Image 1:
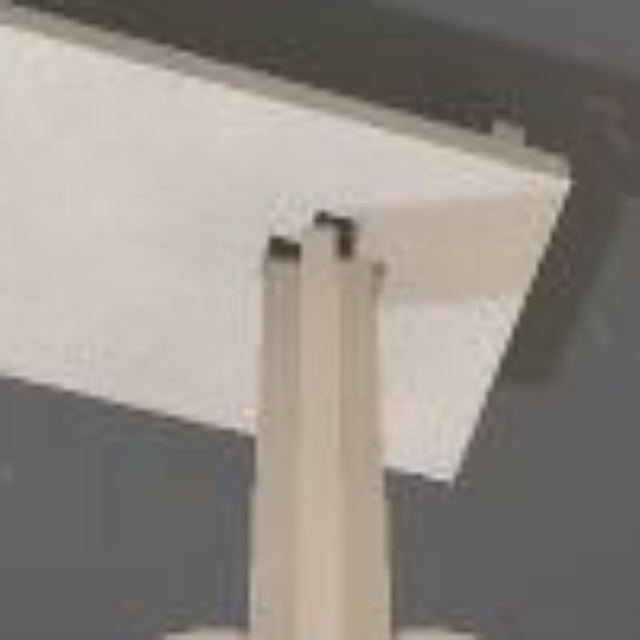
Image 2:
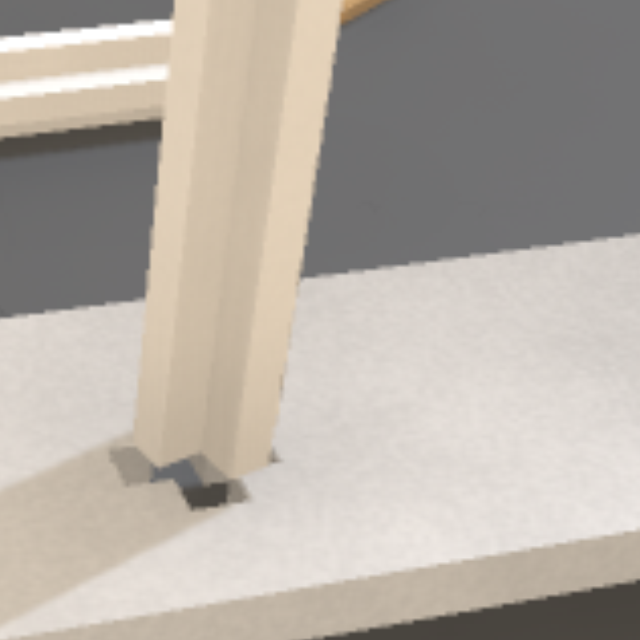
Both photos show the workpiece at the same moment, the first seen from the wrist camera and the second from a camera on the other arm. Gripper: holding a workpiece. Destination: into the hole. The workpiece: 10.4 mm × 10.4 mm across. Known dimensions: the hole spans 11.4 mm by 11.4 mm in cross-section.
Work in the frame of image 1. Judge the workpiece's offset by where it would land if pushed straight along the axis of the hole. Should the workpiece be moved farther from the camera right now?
Yes

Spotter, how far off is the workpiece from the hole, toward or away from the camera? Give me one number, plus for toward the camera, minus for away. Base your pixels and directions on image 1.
+0.6 mm

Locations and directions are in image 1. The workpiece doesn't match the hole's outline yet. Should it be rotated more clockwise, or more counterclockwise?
It should be rotated more clockwise.

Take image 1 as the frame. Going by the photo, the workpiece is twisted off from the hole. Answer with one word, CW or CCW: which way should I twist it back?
CW
